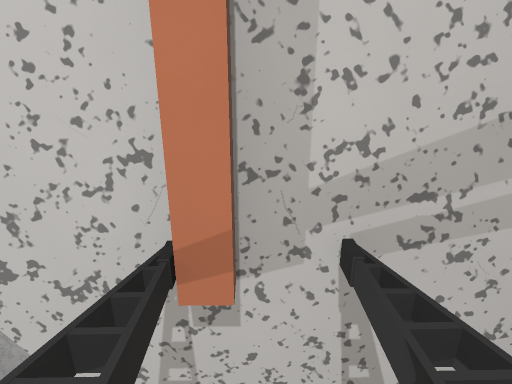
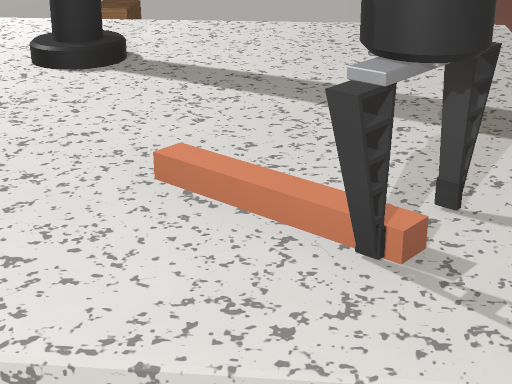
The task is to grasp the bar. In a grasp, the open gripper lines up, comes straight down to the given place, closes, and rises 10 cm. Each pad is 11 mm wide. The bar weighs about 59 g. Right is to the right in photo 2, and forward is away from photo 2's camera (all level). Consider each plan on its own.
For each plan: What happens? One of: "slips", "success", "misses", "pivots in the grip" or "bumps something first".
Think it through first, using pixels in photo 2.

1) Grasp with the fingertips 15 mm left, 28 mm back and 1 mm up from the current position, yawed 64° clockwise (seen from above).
Open fingertips: [317, 244] and [466, 260]
Their height above the table: 3 mm
Way in: clear.
The fingers overlap it by 15 mm from their tips.
They meet a corner or a slope.
That's too steep for friction to hold.
Answer: slips

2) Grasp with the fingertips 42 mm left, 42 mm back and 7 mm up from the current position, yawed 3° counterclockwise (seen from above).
Open fingertips: [291, 283] and [374, 227]
Their height above the table: 9 mm
Way in: a finger hits the bar at [387, 215].
Answer: bumps something first

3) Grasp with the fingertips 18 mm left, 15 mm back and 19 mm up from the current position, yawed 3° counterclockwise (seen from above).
Open fingertips: [342, 231] and [415, 184]
Their height above the table: 21 mm
Way in: clear.
Between the pads: nothing. They close 4 mm short of it.
Answer: misses

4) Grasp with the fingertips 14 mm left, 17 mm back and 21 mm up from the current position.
Open fingertips: [348, 226] and [427, 182]
Their height above the table: 23 mm
Way in: clear.
Between the pads: nothing. They close 6 mm short of it.
Answer: misses

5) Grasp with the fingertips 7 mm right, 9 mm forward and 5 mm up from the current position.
Open fingertips: [385, 234] and [456, 192]
Their height above the table: 7 mm
Way in: a finger hits the bar at [375, 213].
Answer: bumps something first
